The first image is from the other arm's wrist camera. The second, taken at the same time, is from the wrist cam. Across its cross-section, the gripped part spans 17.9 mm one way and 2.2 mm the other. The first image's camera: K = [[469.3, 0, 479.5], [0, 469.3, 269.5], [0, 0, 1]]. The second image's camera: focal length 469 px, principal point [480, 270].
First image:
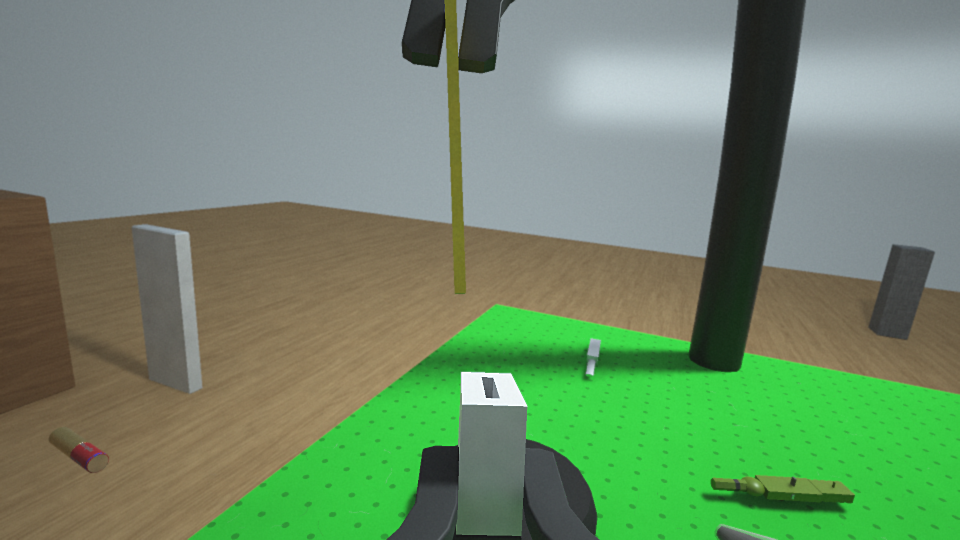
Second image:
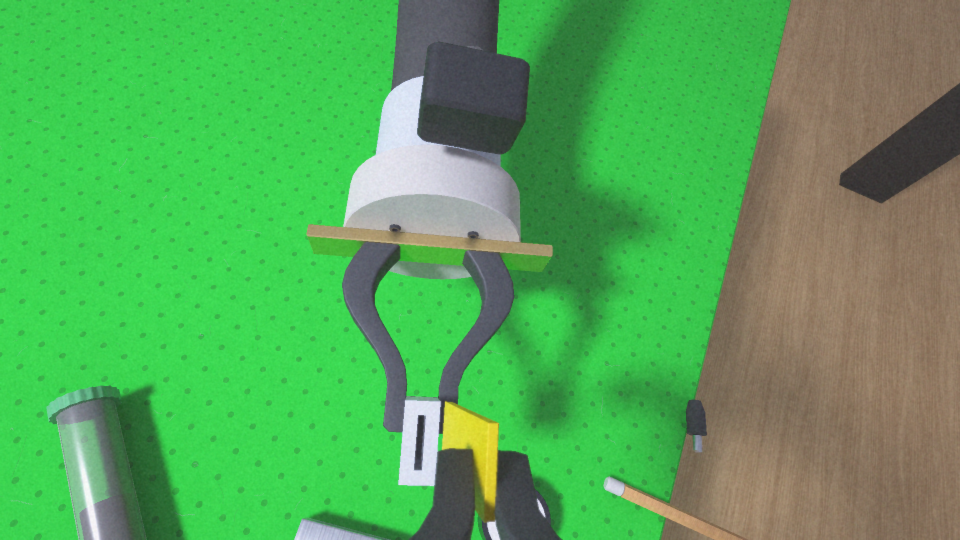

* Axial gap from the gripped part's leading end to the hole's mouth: 21.3 mm
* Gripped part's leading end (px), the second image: [446, 431]
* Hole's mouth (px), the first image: [489, 386]
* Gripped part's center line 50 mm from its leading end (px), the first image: [452, 50]
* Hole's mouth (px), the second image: [419, 442]
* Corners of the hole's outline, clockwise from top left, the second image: [417, 414], [426, 415], [422, 470], [413, 470]
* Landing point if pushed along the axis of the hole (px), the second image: [442, 423]
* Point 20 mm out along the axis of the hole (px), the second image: [420, 452]
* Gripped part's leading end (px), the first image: [460, 291]
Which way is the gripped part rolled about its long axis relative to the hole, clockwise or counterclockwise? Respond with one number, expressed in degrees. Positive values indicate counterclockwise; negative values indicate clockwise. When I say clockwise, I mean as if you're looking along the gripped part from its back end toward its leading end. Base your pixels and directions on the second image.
0
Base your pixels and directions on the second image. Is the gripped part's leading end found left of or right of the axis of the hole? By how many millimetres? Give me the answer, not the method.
Right, 8.0 mm
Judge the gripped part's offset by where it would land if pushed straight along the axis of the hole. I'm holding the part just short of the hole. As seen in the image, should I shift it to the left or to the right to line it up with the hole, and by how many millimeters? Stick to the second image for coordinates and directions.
To the left, 8.0 mm
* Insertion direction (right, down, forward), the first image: [-0.05, 1.00, 0.00]
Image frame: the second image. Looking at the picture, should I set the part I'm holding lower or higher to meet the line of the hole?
lower
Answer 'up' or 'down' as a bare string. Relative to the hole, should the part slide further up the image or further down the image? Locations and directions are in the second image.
down
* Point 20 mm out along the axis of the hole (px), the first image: [494, 297]
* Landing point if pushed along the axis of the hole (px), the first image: [455, 393]
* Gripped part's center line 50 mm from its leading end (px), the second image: [480, 461]
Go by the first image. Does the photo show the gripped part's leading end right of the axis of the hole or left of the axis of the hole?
Left
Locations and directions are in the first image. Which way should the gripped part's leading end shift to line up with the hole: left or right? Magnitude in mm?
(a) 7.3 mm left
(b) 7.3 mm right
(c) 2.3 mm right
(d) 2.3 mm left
b
